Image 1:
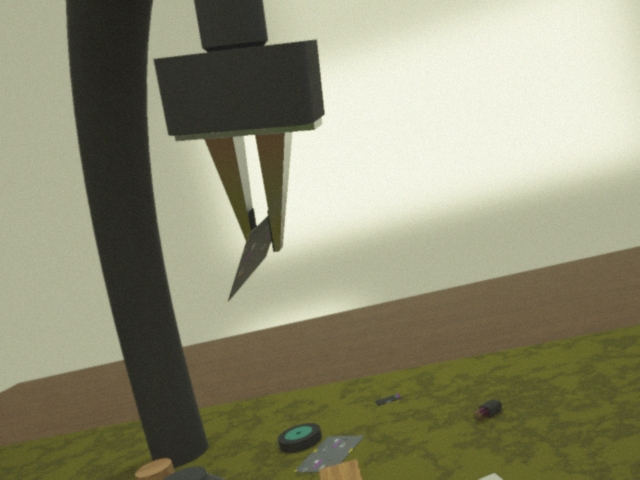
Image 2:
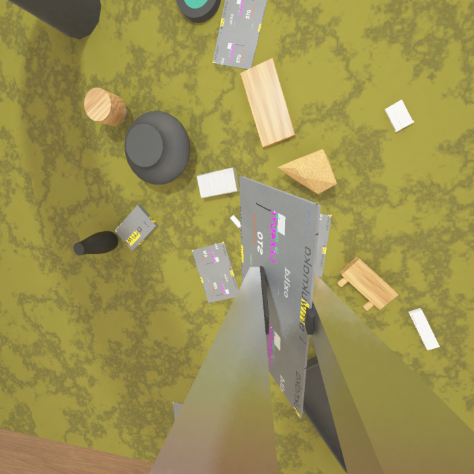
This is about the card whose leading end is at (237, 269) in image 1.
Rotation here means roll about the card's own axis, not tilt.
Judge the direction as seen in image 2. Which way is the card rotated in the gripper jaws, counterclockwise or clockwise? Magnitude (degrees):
Counterclockwise, 25°
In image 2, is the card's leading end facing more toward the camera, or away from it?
Away
